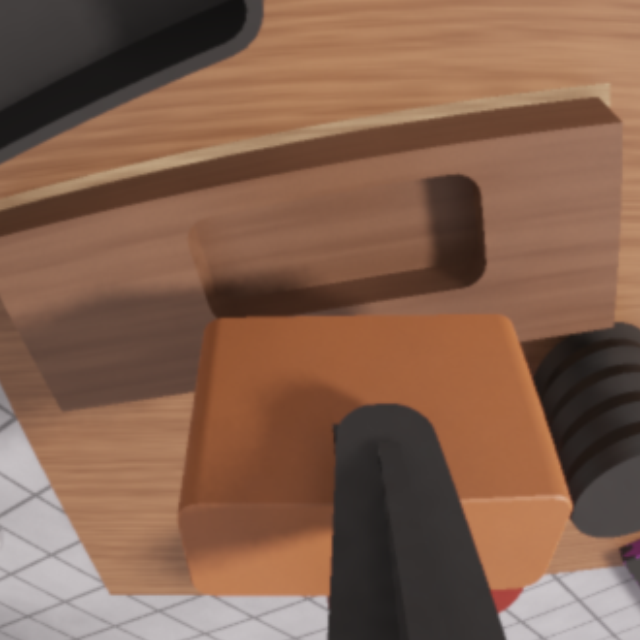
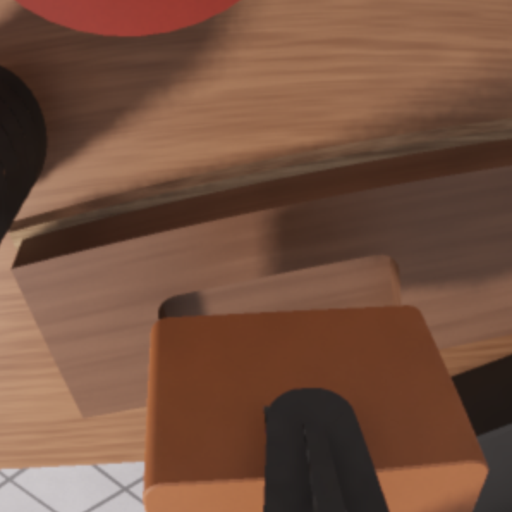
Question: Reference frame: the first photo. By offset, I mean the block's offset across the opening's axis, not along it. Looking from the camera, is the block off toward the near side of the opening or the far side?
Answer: Far side
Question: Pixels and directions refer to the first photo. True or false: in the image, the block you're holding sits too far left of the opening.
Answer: False
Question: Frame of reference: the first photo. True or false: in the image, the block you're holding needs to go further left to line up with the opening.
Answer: True
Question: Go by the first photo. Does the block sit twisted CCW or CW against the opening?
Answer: It sits twisted 10° CW.
